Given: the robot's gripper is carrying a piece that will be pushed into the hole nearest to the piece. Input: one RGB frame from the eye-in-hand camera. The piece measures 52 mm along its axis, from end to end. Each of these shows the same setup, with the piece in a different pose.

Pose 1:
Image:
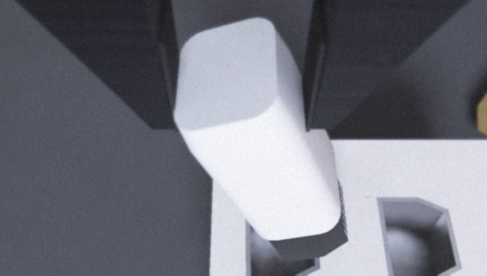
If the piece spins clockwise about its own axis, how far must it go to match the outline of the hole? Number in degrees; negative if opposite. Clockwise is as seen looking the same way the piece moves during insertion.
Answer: 0
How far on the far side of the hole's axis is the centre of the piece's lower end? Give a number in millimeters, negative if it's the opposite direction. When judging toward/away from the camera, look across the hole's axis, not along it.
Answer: 2.9
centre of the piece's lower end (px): [314, 219]

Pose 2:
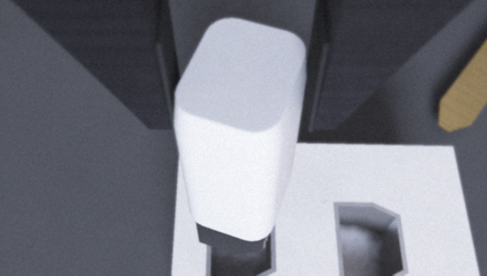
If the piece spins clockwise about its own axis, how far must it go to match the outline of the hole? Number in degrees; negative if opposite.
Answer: -20
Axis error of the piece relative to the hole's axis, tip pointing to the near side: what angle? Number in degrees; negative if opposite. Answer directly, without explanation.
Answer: 5
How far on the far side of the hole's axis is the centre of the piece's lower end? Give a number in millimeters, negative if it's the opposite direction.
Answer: 2.3
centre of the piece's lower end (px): [242, 216]

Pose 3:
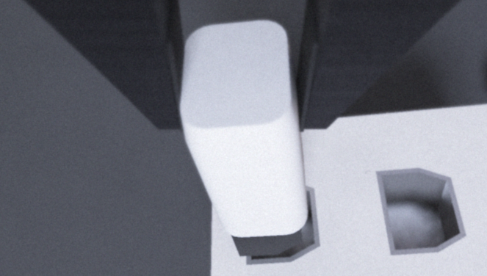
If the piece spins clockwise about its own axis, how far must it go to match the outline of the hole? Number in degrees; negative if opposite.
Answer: -1
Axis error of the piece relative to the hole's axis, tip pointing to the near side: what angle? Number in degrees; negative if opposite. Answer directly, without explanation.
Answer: 0
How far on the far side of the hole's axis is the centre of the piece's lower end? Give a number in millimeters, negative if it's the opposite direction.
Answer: -0.6
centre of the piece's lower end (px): [270, 217]

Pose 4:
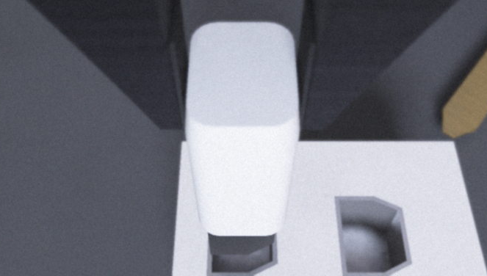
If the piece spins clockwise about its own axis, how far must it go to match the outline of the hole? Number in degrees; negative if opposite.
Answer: 0
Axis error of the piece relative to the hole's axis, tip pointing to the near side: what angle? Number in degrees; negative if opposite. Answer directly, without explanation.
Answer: 0
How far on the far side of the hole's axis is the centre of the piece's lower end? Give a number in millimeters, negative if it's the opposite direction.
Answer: 0.0
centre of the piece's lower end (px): [242, 216]

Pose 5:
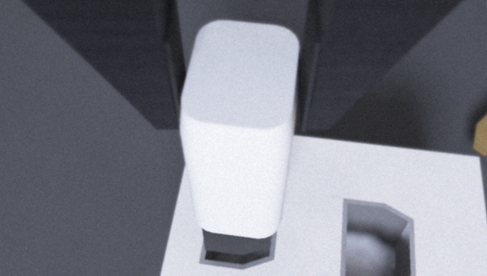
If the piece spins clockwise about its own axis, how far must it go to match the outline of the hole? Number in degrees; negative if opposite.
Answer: 0
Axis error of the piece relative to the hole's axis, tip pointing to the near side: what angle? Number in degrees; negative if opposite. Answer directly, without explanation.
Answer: 0
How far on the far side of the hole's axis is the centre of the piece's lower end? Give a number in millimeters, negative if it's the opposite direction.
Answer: 0.0
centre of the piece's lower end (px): [242, 216]

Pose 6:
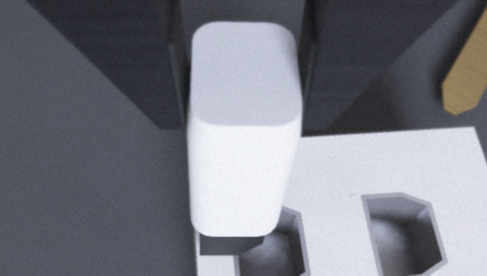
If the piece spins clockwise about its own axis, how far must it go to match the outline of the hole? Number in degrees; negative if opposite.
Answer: -5
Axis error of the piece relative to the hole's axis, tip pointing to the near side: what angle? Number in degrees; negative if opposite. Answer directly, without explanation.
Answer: 4
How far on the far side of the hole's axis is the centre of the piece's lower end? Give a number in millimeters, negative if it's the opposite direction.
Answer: 3.5
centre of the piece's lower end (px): [231, 217]

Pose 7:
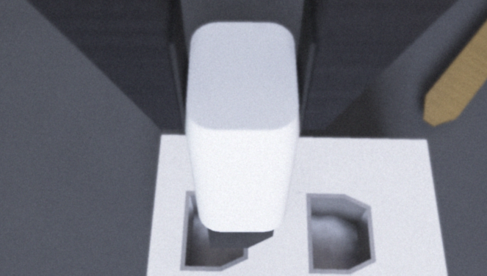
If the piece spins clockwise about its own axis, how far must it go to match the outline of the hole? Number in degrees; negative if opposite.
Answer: 1
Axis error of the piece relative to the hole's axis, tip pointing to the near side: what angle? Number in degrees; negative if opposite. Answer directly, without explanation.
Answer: 4
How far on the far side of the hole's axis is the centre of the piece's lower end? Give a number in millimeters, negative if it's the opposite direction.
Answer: -0.8
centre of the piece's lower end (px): [241, 210]

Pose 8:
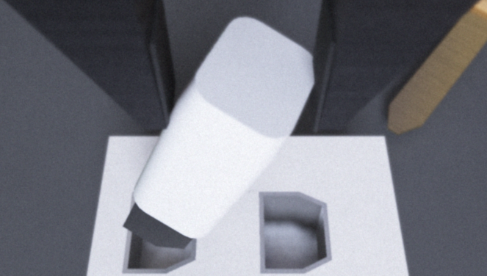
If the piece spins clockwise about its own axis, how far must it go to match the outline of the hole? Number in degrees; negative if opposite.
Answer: -24
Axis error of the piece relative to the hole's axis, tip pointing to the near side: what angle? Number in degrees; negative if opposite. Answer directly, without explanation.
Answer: -7
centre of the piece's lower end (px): [169, 210]
